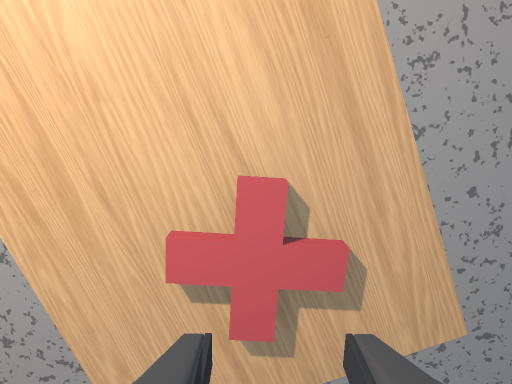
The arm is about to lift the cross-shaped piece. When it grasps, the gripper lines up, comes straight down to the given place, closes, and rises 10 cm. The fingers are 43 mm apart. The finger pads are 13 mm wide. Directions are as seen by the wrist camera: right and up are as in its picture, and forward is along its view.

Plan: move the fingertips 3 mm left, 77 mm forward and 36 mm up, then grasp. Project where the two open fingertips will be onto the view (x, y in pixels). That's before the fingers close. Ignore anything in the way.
(226, 217) and (300, 218)

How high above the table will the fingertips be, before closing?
16 mm

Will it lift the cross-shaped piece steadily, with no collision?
No.

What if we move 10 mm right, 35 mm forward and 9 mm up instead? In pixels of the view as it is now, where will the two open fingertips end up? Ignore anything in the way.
(246, 288) and (344, 289)

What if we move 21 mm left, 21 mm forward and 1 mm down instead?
(166, 323) and (275, 323)

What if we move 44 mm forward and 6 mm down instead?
(225, 314) and (317, 315)

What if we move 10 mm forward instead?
(216, 334) and (335, 334)

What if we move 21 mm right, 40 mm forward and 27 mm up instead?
(269, 245) and (363, 246)
